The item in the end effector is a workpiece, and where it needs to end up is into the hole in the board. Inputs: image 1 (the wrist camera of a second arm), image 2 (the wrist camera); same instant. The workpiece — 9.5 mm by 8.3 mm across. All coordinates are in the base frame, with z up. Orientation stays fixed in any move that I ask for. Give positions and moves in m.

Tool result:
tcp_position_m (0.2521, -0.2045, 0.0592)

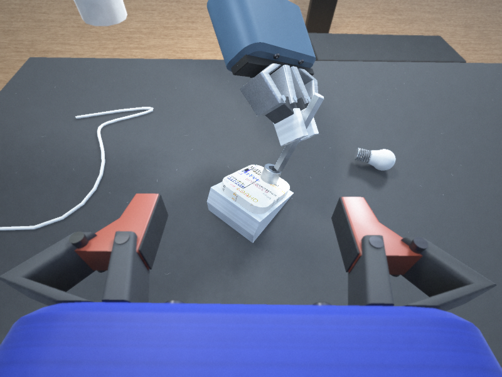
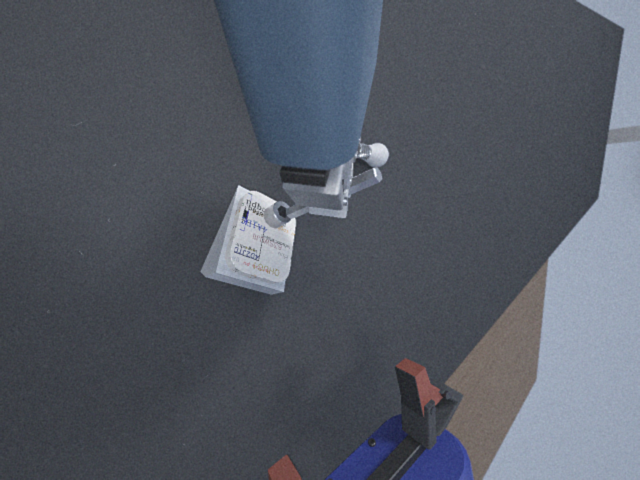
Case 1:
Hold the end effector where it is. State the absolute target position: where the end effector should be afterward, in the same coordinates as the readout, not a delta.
(0.2521, -0.2045, 0.0592)
